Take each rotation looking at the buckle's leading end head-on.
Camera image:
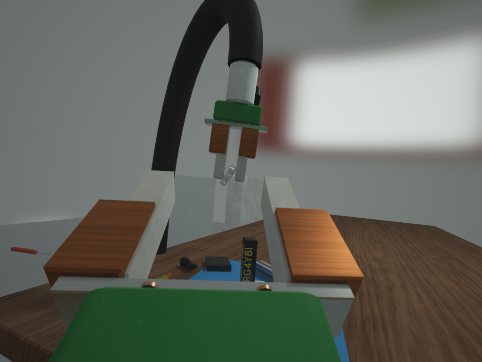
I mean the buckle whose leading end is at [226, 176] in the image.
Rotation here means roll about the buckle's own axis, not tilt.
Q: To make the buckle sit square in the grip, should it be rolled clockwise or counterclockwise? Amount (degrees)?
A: 26° counterclockwise
